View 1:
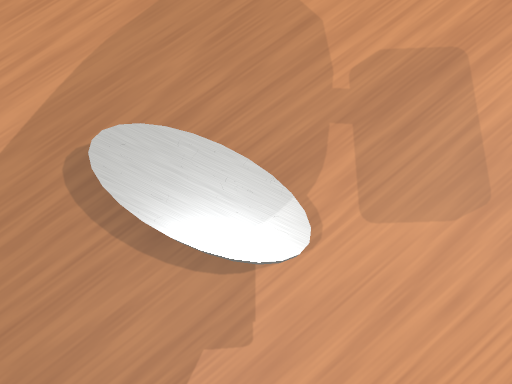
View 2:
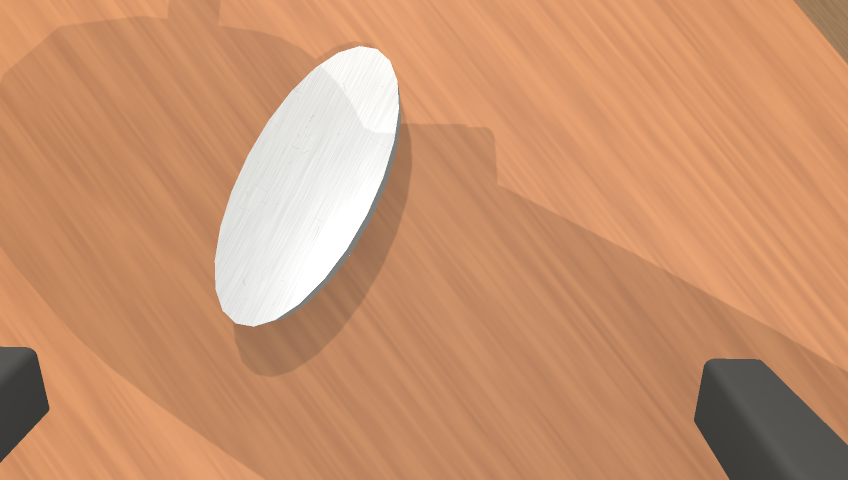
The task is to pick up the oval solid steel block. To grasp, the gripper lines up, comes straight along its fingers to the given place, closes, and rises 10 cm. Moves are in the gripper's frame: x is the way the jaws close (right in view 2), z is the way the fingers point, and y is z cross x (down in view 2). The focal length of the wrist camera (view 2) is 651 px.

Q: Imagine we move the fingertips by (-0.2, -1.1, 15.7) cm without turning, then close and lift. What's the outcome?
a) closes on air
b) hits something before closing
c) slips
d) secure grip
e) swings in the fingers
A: b
